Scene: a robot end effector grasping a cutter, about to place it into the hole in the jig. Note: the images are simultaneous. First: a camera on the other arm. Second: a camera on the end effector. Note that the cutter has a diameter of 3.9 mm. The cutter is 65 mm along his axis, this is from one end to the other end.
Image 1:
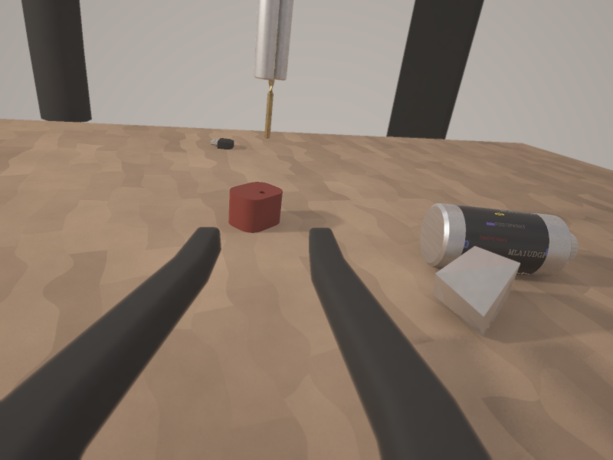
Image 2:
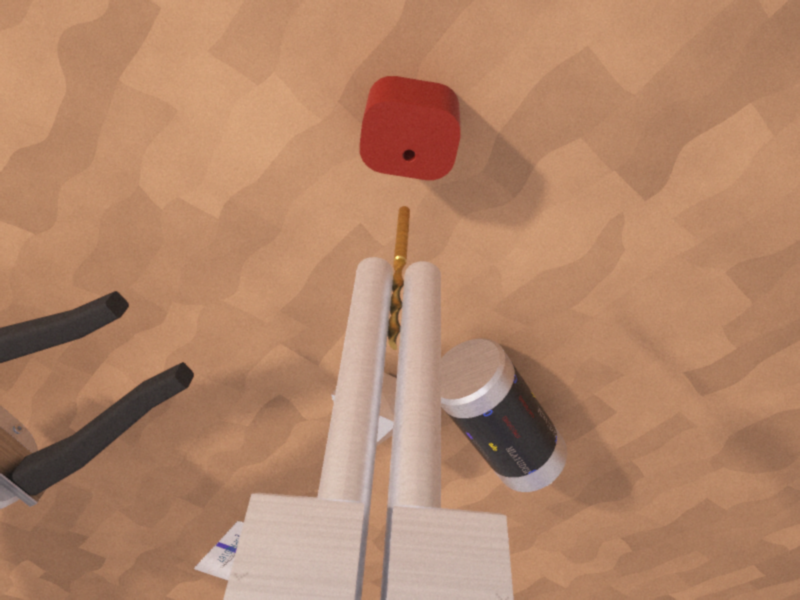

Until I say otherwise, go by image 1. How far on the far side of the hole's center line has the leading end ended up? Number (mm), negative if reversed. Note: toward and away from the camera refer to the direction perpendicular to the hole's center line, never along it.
-0.1
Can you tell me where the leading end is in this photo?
(267, 138)
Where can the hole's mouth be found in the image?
(262, 192)
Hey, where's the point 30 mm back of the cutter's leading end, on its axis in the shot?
(270, 91)
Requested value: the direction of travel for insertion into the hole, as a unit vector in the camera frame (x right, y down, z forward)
[-0.12, 0.90, 0.43]
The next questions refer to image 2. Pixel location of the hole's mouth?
(409, 155)
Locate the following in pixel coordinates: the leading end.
(404, 210)
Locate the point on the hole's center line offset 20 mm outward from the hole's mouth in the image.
(406, 181)
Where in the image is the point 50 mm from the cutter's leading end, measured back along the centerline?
(396, 307)
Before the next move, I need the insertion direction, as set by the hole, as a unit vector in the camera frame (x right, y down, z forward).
[0.05, -0.63, 0.77]
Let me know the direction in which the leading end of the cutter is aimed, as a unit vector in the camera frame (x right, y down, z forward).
[0.05, -0.63, 0.77]
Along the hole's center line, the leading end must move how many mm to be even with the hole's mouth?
39.2 mm
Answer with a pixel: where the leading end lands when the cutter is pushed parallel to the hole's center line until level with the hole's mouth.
(409, 156)
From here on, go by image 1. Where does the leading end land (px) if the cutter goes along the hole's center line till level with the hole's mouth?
(263, 192)
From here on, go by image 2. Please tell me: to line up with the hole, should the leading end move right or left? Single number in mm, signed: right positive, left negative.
0.0
